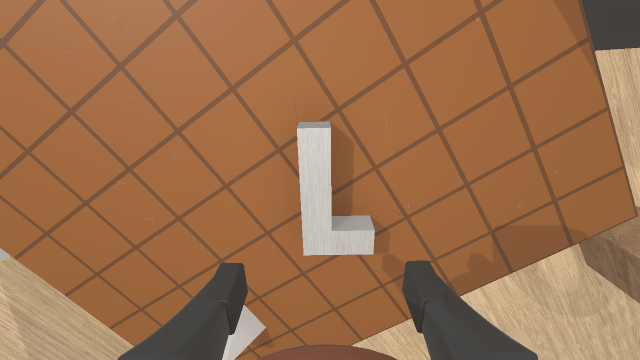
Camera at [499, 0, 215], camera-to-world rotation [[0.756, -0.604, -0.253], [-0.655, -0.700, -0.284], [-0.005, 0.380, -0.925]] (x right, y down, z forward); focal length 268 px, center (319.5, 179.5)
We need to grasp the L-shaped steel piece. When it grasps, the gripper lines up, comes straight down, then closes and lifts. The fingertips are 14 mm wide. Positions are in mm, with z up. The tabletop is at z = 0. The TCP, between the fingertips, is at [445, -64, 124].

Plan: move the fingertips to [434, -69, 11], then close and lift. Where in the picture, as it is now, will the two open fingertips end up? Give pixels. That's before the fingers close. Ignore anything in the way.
[276, 192] and [357, 191]

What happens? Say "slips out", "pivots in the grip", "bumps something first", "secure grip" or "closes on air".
secure grip

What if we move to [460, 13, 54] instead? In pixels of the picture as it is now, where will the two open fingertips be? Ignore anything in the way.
[197, 101] and [315, 98]

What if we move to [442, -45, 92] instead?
[231, 216] and [361, 214]
